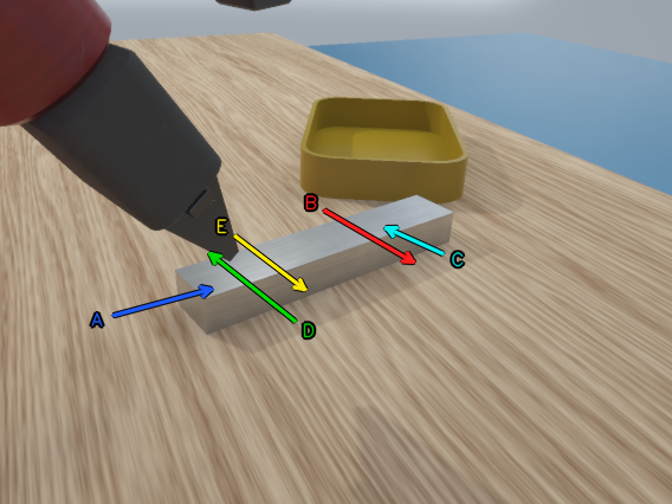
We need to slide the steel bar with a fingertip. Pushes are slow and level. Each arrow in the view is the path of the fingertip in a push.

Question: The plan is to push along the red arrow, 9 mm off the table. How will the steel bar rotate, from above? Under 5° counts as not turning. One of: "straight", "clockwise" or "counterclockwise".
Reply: clockwise
